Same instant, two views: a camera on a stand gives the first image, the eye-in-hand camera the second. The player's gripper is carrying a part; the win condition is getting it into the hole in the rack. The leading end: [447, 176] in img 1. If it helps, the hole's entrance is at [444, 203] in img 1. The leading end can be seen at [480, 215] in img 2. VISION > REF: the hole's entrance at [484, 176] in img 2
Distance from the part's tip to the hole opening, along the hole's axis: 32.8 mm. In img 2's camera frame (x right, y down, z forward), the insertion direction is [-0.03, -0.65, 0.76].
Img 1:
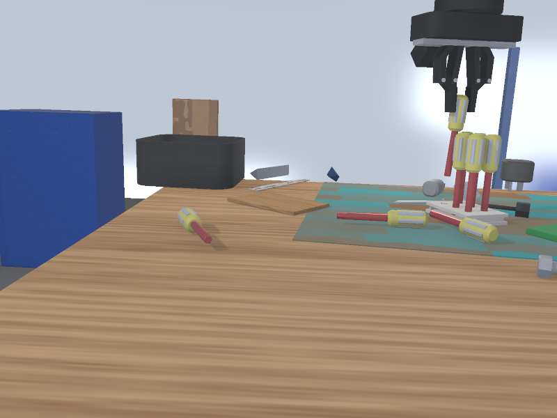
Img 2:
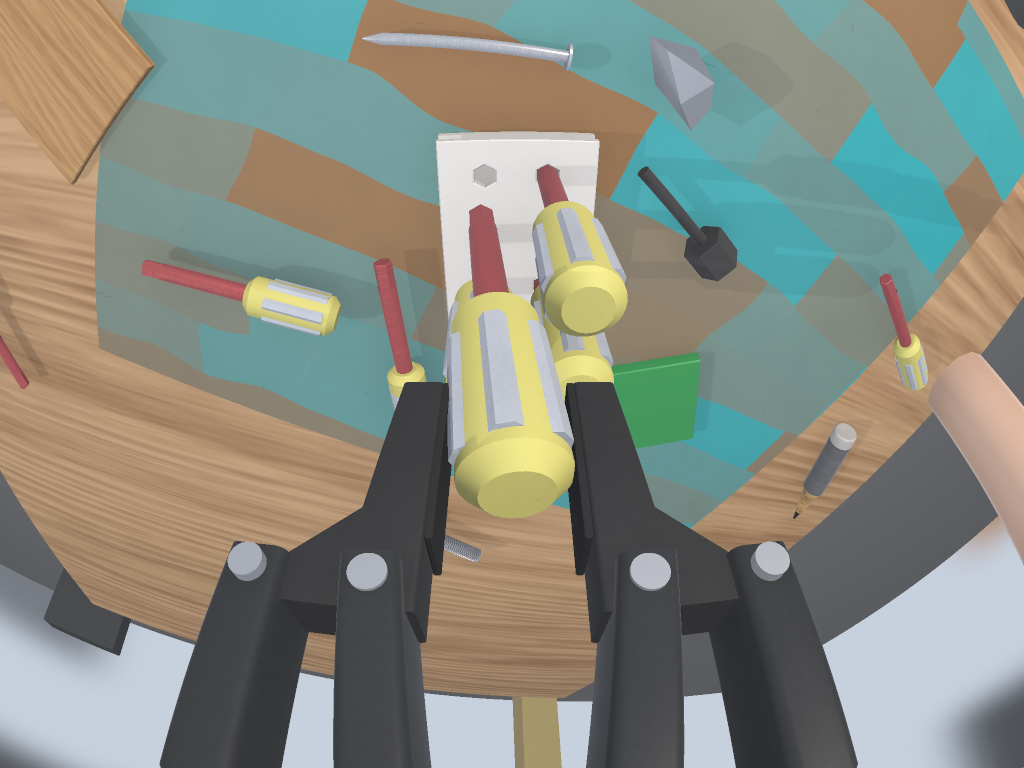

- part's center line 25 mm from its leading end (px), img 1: [450, 154]
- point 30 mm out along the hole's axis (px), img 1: [446, 178]
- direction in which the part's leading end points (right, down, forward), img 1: [-0.10, 0.97, 0.20]
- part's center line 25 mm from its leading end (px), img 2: [486, 255]
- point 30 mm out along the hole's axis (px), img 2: [483, 208]
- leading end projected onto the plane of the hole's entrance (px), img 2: [482, 179]
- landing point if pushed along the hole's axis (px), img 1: [444, 203]

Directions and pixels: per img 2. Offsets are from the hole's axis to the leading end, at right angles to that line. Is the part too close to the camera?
No.

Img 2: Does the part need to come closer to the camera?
Yes.

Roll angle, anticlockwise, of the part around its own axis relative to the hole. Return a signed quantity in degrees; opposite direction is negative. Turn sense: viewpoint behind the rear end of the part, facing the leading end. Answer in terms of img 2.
0

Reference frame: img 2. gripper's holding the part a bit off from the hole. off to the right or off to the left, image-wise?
to the left

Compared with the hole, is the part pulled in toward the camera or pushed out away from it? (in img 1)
Pulled in

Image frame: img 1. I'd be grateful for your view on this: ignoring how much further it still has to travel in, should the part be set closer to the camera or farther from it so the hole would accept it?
farther
